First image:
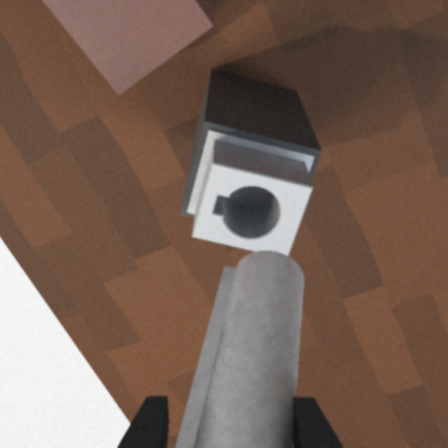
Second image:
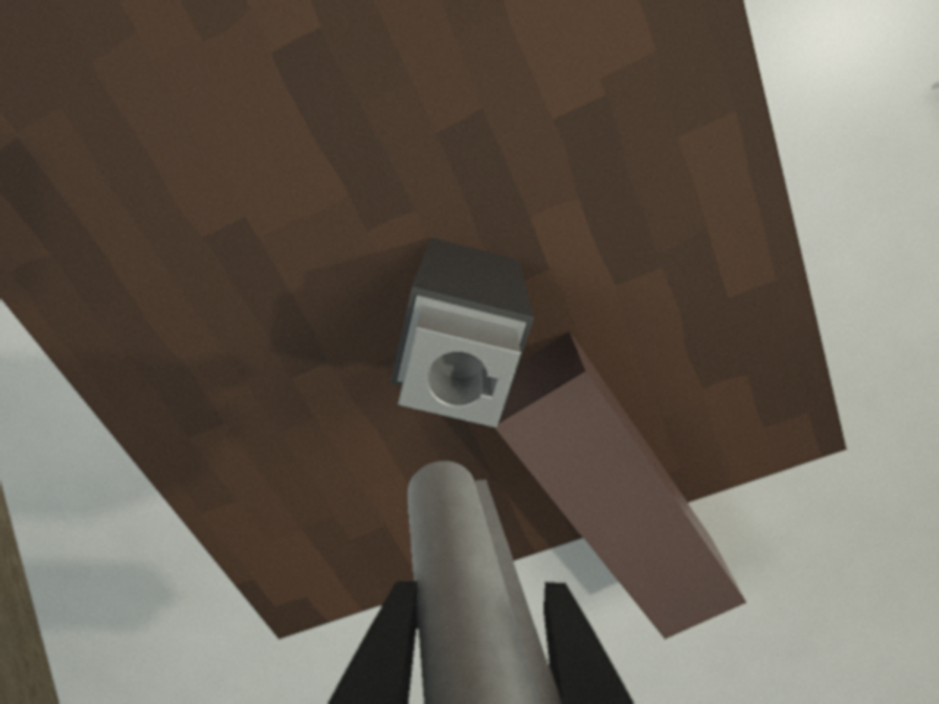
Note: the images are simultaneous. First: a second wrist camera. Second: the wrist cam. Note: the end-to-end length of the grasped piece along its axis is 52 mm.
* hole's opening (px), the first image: (251, 213)
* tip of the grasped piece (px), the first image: (269, 276)
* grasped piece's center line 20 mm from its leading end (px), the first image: (256, 361)
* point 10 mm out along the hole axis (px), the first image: (253, 233)
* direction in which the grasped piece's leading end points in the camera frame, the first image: [0.18, -0.48, 0.86]
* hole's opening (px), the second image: (457, 379)
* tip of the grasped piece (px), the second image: (441, 490)
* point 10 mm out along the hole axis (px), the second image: (456, 399)
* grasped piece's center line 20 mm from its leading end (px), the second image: (454, 559)
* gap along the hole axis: 35.7 mm
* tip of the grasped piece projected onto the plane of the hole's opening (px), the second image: (450, 400)
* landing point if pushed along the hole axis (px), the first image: (259, 193)
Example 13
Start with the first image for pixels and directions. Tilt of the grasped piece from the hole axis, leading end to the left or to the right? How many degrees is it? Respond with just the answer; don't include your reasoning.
right, 10°
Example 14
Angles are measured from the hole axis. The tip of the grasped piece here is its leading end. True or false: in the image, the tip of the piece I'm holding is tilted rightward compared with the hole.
True
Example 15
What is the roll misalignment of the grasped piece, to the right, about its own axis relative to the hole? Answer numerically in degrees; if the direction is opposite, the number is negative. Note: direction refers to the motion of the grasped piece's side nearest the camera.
-15
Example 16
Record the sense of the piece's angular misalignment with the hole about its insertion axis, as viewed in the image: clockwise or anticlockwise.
anticlockwise
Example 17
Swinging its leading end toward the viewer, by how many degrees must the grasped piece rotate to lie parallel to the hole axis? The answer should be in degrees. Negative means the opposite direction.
-5
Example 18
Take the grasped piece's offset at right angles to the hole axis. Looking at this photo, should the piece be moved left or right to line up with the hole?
It should be moved left.
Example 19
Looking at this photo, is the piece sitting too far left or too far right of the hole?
It's sitting too far right.
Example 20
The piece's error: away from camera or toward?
Toward the camera.
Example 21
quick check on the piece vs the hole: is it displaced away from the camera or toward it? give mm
toward the camera, 5.3 mm
